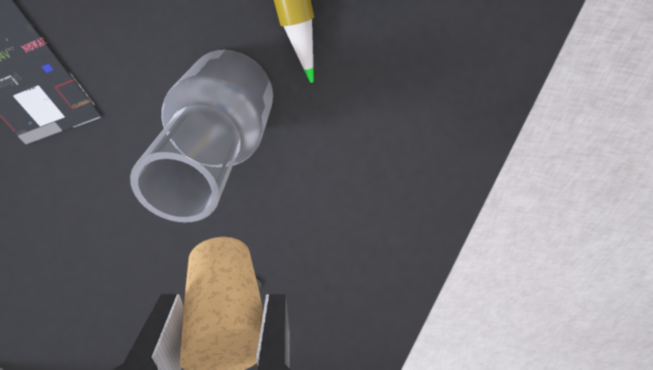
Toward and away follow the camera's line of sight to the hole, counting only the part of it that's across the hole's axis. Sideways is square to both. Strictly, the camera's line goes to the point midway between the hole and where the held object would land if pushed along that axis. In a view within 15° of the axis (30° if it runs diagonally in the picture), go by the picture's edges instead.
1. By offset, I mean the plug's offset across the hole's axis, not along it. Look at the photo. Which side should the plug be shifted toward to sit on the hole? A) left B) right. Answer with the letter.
A
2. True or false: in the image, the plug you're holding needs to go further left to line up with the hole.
True
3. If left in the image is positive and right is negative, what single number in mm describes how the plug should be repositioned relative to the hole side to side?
+27 mm
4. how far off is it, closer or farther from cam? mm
farther, 19 mm
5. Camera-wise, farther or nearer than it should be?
Farther
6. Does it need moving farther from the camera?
No.
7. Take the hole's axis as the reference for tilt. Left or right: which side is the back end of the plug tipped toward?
Right
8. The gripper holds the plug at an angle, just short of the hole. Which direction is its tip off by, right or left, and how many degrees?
Left, 16 degrees
